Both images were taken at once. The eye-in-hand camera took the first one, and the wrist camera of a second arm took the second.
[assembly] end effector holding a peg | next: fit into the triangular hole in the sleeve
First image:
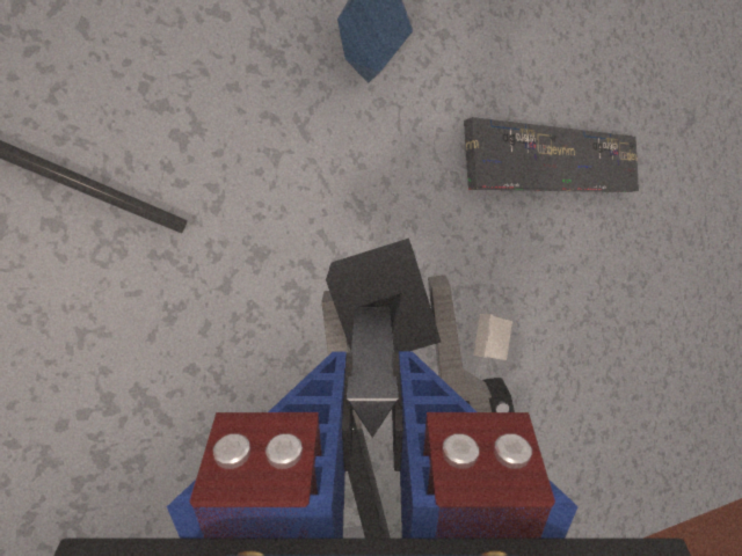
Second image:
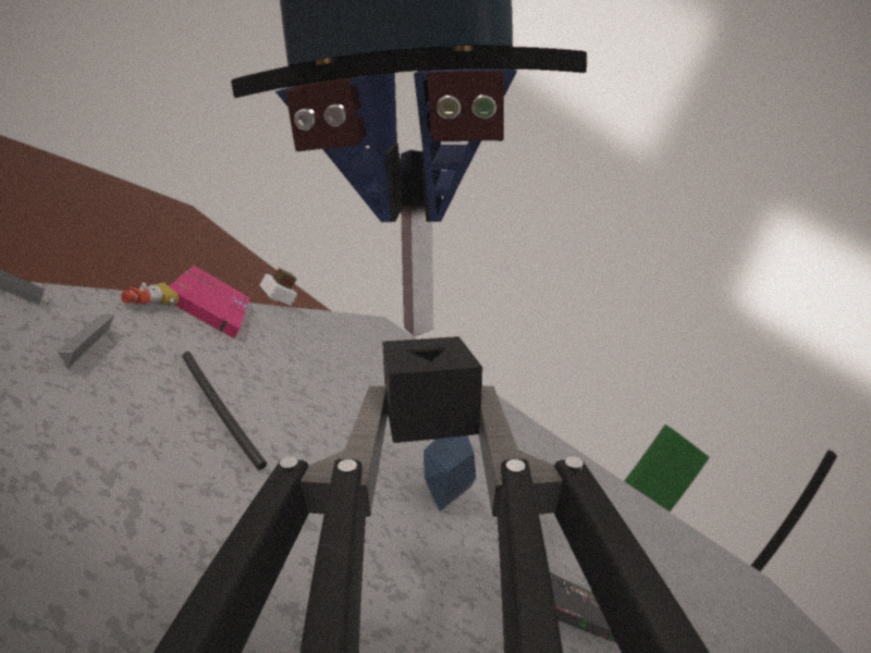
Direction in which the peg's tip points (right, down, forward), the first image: [0.00, -0.27, 0.96]
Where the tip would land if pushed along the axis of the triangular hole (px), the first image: (372, 308)
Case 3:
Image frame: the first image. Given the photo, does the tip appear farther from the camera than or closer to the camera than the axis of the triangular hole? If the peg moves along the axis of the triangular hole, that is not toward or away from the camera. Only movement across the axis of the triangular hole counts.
Closer
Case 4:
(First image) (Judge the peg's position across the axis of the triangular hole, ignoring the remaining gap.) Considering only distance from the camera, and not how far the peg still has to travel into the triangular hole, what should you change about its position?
Move it farther from the camera
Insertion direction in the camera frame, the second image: [0.01, 0.96, 0.30]
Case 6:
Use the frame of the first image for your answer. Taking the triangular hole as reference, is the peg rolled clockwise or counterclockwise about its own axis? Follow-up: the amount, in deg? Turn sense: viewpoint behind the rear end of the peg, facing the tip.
18° clockwise
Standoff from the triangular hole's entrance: 6.8 mm
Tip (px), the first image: (372, 315)
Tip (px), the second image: (417, 332)
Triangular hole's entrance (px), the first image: (384, 311)
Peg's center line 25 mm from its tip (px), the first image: (372, 348)
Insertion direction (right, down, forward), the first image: [0.00, -0.27, 0.96]
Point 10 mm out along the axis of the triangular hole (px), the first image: (385, 322)
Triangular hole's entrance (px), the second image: (428, 353)
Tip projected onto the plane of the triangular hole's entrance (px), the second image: (417, 351)
